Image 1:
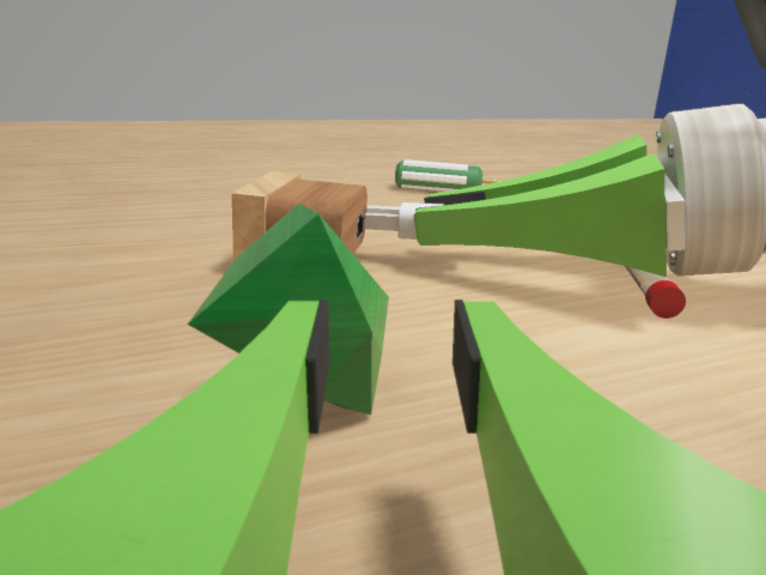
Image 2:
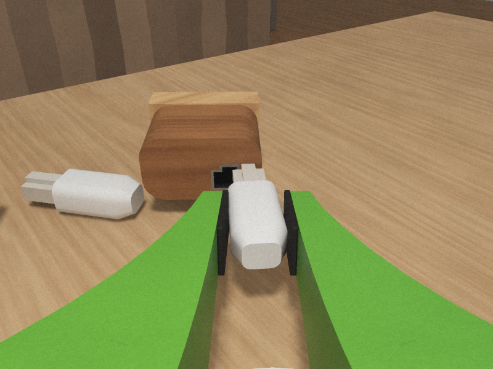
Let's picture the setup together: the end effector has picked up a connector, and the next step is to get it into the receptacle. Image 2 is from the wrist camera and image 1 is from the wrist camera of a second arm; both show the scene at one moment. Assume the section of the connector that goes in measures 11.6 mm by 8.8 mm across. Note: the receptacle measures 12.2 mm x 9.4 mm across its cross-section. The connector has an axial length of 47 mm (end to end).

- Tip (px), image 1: (367, 218)
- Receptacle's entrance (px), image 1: (360, 227)
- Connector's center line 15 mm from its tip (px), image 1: (400, 220)
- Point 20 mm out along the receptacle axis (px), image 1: (404, 232)
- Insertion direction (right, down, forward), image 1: [-0.98, -0.12, 0.17]
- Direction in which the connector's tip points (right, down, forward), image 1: [-0.99, -0.07, 0.13]
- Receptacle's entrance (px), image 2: (229, 180)
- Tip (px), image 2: (248, 176)
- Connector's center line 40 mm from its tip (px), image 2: (259, 241)
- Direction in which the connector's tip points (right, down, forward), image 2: [-0.09, -0.50, 0.86]
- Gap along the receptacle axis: 1.4 mm
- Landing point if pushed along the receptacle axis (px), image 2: (247, 174)
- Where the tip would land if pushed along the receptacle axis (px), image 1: (363, 218)
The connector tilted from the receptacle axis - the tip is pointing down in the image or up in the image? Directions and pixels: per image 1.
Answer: Down
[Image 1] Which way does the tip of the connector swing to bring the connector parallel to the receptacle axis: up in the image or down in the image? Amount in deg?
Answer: Up, 3°
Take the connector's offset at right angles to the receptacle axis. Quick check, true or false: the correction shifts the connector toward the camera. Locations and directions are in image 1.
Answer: True
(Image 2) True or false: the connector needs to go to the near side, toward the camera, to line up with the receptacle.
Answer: False
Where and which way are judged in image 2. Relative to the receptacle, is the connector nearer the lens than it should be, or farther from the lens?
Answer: Nearer
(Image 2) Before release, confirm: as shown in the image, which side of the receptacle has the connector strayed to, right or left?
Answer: Right
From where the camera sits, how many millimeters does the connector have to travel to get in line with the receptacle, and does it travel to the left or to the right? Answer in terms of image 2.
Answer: 6.9 mm, to the left
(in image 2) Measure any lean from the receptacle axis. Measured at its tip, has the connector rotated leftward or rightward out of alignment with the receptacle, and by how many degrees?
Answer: Leftward, 3°
